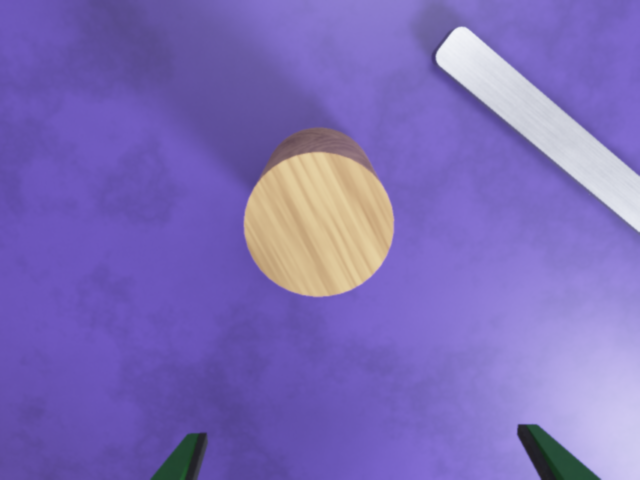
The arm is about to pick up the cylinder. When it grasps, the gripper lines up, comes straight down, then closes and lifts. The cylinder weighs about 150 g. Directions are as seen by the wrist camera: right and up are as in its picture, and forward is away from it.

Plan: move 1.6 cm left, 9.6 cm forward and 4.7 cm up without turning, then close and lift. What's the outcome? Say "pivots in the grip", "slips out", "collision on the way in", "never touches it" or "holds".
slips out

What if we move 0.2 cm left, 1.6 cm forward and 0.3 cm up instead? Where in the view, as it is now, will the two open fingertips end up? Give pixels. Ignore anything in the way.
(212, 412) and (494, 405)

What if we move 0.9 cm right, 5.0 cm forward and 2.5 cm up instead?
(255, 331) and (495, 324)

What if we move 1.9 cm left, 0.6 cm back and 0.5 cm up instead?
(138, 428) and (458, 419)

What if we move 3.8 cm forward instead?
(228, 401) and (480, 394)
